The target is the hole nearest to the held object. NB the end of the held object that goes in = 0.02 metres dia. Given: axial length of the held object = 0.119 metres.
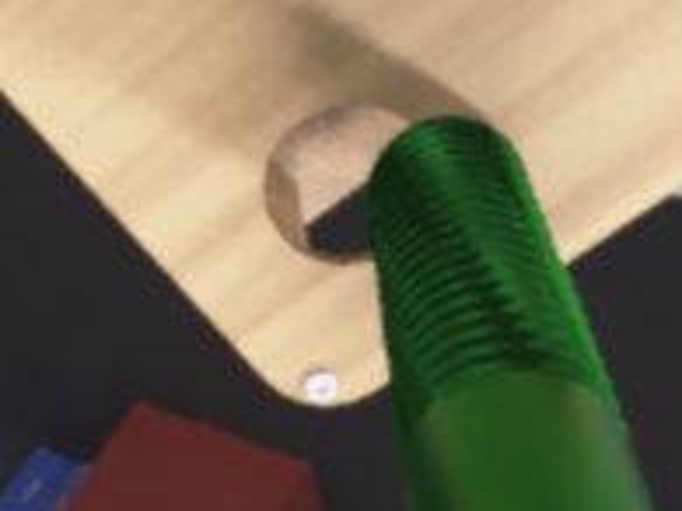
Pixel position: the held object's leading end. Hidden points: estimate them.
[444, 188]

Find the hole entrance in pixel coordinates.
[349, 187]

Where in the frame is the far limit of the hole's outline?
[371, 261]

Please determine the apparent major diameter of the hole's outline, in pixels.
174 px

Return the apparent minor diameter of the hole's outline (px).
158 px

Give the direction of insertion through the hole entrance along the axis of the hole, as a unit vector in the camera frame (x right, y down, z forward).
[0.02, -0.49, 0.87]

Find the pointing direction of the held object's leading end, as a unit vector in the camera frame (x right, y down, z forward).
[0.06, -0.51, 0.86]

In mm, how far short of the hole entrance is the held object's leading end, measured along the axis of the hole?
2.4 mm

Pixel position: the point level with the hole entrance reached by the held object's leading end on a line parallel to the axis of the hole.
[442, 181]

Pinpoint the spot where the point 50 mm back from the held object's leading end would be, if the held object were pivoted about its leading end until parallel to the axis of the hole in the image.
[518, 400]

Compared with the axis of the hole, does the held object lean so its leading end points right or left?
right

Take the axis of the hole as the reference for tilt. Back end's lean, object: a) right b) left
b

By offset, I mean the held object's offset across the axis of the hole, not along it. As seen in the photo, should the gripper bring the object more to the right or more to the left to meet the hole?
It should bring it more to the left.

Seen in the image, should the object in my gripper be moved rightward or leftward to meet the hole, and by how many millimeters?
Leftward, 11.0 mm

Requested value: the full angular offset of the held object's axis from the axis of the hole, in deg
2.1 degrees
